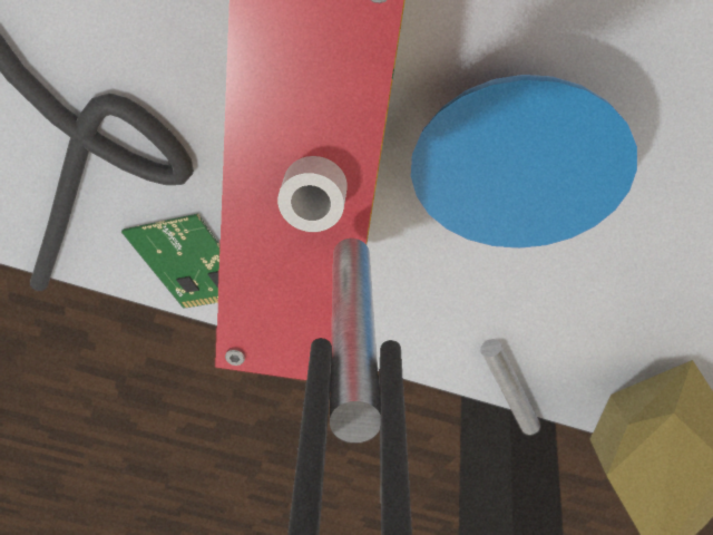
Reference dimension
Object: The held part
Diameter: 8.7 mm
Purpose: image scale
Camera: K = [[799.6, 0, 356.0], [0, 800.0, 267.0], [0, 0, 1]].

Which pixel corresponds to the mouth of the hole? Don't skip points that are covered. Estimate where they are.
[310, 203]

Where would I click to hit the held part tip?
[351, 254]

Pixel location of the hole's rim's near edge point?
[313, 185]

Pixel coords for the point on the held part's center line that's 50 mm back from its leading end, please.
[354, 378]

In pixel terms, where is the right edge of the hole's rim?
[330, 207]

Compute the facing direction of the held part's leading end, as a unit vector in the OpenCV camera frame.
[-0.02, -0.46, 0.89]

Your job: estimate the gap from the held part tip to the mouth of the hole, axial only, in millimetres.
0.7 mm

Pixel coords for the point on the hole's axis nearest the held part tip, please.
[310, 204]

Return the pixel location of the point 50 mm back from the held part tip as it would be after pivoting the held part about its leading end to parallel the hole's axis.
[331, 398]

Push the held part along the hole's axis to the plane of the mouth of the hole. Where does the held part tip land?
[351, 253]

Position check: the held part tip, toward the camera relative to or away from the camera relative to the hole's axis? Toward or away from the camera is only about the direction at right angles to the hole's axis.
Away

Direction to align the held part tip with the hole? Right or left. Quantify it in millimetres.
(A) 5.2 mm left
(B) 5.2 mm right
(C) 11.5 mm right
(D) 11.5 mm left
D

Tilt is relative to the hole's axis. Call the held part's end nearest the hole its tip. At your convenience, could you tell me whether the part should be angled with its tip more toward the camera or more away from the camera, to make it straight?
Toward

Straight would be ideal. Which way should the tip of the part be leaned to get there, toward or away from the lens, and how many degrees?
Toward the lens, 6°

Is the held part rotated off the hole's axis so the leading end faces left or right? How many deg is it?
Left, 4°

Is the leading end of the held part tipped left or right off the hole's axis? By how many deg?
Left, 4°
